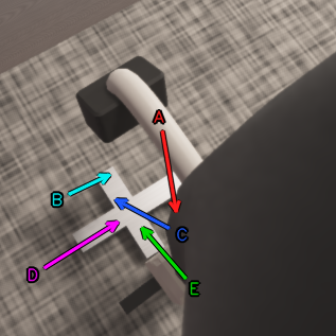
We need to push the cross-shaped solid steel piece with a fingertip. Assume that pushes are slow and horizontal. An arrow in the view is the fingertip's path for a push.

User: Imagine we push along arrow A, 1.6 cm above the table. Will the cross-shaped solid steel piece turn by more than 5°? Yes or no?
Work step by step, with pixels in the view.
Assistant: The push goes from [162, 131] to [176, 210].
In the view, it goes mostly down.
The center of mass is at [128, 213].
The push's line passes right of the center of mass.
Pushing down, right of the center of mass, turns it clockwise.
Answer: Yes
